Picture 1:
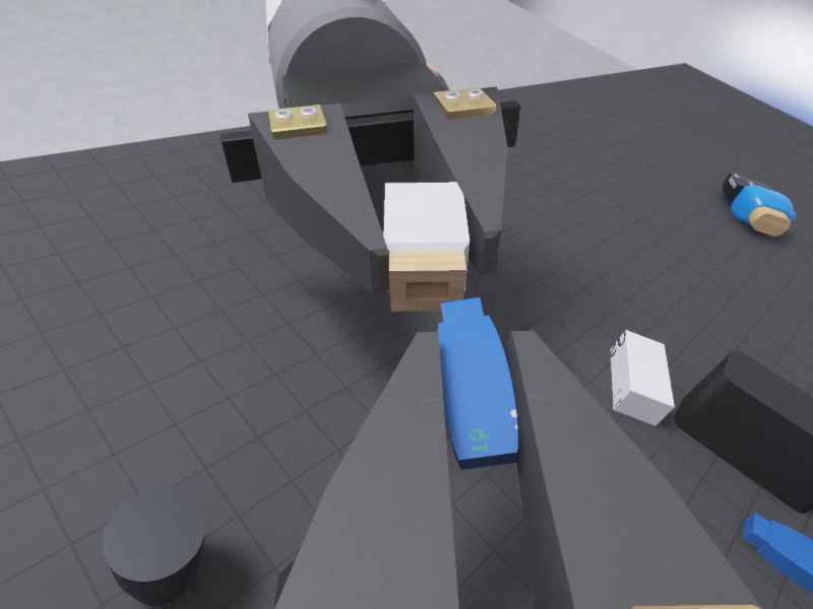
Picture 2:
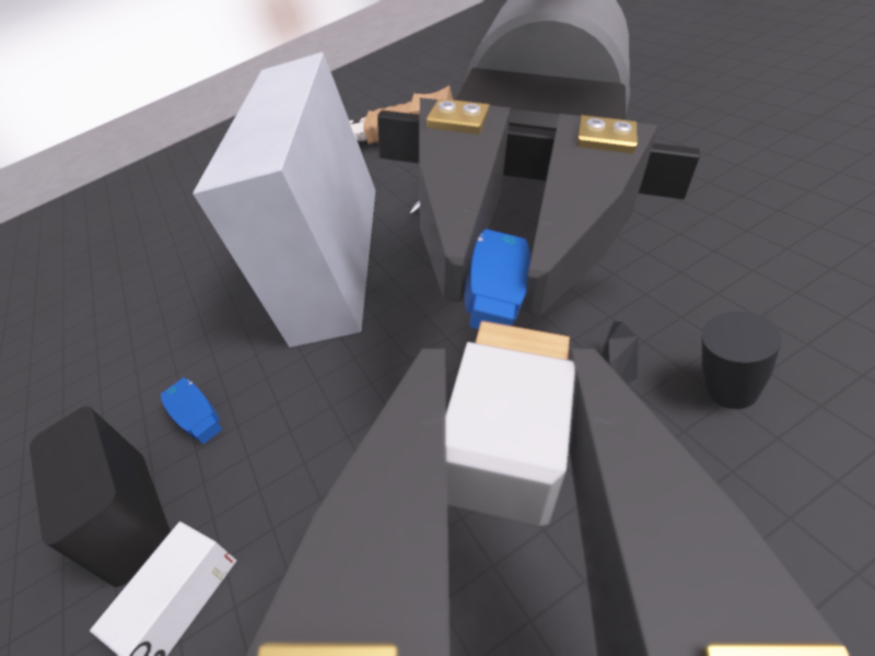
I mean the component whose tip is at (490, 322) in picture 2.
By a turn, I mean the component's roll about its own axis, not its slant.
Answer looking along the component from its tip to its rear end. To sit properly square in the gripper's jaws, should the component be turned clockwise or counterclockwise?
Counterclockwise
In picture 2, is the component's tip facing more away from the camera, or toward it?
Toward
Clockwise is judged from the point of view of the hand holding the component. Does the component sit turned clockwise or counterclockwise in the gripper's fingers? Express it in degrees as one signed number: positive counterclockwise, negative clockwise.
8.1
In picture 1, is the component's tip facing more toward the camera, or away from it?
Away
